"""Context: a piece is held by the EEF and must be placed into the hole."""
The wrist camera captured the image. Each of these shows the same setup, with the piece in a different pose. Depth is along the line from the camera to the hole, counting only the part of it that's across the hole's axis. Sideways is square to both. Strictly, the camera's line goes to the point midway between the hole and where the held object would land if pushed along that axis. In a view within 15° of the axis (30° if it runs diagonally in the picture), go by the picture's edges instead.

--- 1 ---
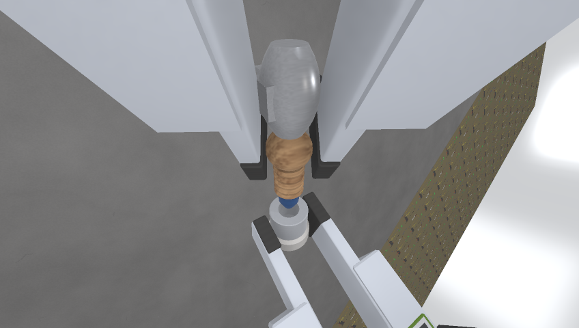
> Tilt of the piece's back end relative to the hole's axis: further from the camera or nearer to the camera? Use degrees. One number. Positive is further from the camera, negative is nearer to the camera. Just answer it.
0
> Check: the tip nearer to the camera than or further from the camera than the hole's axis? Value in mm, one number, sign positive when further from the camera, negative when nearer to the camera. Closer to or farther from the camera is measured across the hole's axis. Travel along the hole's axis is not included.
0.0
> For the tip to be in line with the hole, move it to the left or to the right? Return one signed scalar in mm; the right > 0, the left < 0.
0.0
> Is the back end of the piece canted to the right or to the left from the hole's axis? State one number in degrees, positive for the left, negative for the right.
0

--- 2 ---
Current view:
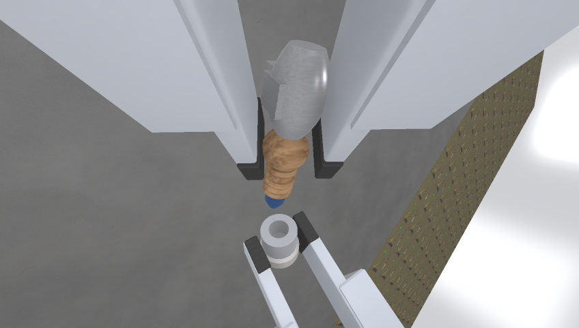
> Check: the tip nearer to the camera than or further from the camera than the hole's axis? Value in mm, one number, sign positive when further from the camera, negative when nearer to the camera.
3.9
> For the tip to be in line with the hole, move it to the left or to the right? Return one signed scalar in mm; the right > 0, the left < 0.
2.0
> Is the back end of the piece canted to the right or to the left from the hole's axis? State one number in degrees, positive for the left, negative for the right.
-10

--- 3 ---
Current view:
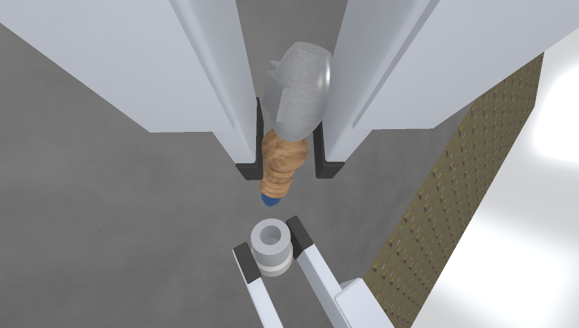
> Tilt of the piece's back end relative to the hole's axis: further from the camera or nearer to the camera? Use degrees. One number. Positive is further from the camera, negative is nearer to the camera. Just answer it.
-3
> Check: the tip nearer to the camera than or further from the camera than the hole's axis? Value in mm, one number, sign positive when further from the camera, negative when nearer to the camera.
10.7
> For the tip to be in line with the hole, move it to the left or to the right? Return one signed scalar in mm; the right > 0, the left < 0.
-1.0
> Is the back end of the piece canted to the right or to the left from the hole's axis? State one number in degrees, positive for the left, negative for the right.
-13

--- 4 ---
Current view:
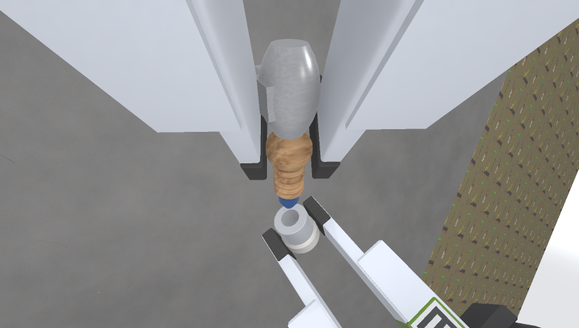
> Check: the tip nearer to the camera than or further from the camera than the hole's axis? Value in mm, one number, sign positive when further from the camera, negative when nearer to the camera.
-5.1
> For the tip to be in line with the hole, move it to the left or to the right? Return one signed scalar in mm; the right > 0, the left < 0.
-3.2
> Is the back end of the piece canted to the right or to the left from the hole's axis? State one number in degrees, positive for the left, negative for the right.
-19

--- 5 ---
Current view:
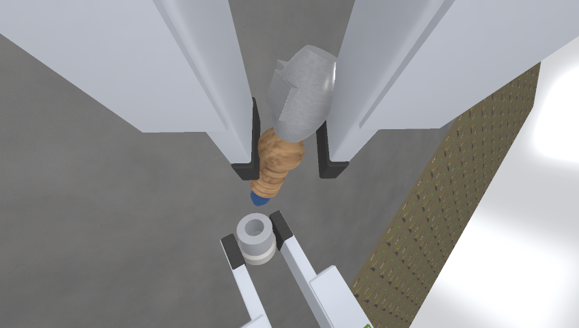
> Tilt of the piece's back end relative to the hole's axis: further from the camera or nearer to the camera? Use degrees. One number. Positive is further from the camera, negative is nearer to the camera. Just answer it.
-6
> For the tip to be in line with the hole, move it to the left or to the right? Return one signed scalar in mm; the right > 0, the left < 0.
-3.8
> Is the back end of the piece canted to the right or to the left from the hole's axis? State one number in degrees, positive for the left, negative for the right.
-20

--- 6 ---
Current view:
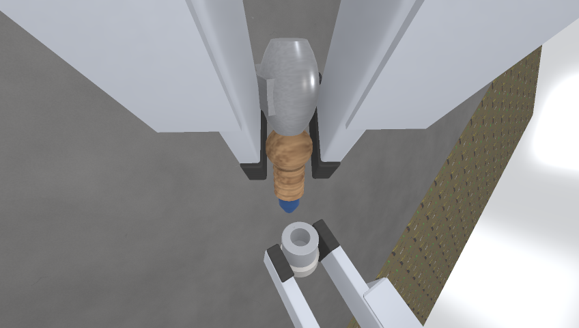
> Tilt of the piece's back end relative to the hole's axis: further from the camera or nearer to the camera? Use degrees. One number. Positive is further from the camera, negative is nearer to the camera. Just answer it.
3
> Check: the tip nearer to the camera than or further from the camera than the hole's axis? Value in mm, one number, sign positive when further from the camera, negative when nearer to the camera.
2.6
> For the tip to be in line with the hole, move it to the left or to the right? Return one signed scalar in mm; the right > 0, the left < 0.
6.2
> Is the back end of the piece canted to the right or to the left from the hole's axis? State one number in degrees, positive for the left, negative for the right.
0

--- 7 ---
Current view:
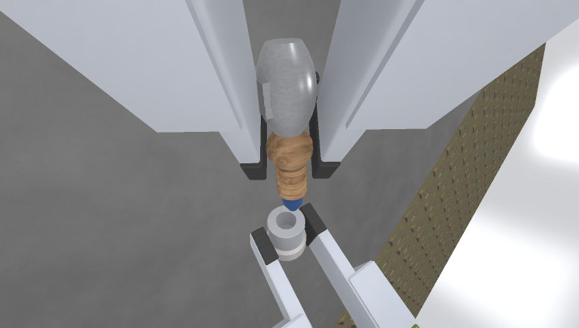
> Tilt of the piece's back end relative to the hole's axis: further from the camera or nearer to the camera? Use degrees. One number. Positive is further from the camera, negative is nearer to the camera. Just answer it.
3
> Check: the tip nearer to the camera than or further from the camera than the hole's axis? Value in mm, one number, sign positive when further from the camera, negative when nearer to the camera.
0.5
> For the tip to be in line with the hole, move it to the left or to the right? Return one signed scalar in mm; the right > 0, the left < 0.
-3.5
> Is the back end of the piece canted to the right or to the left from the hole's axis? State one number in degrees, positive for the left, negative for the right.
3

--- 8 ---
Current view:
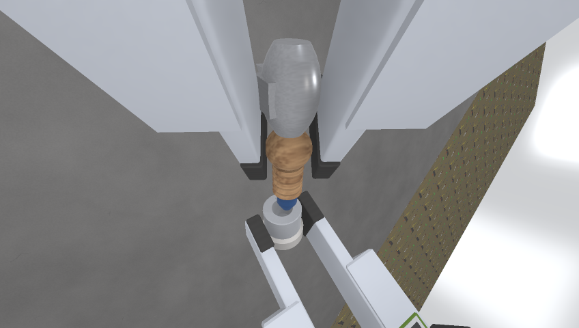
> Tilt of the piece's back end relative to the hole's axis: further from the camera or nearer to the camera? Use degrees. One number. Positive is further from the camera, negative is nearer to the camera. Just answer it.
2
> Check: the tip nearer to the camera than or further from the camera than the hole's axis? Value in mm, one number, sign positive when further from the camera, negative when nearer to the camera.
-1.6
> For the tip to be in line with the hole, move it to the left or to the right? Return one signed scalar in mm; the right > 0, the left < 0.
-2.3
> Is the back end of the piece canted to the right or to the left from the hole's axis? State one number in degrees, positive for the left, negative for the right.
-1
